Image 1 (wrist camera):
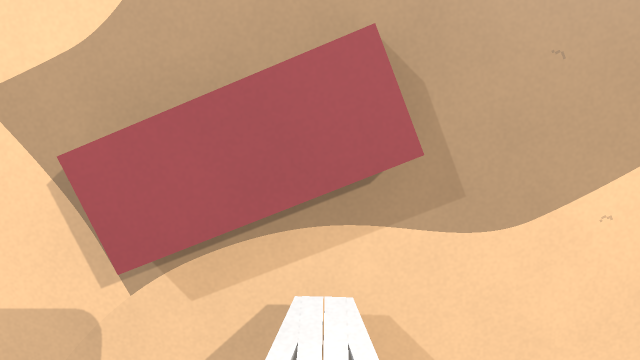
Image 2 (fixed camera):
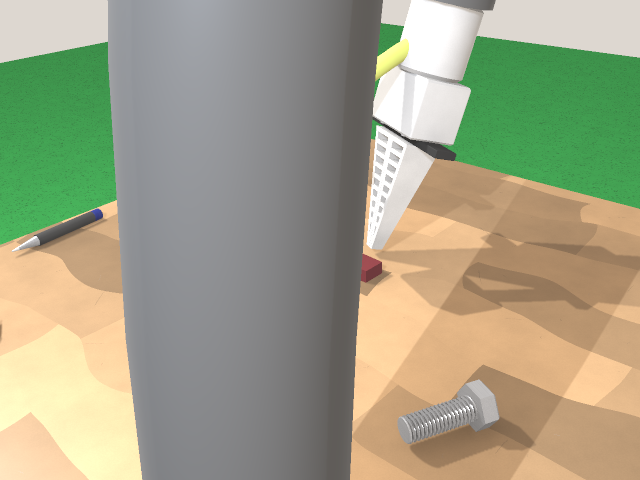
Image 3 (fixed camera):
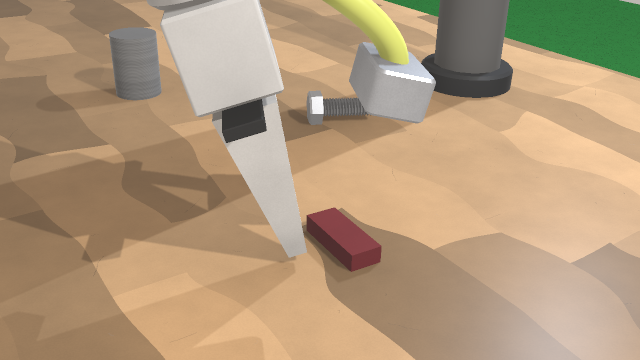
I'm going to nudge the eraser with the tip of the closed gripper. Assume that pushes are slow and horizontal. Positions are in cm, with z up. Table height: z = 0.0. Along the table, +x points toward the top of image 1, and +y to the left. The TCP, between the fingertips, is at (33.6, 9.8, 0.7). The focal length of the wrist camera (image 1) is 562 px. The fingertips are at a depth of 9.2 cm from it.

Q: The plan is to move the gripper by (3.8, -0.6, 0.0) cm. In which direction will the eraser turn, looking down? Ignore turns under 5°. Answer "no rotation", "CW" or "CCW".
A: CCW
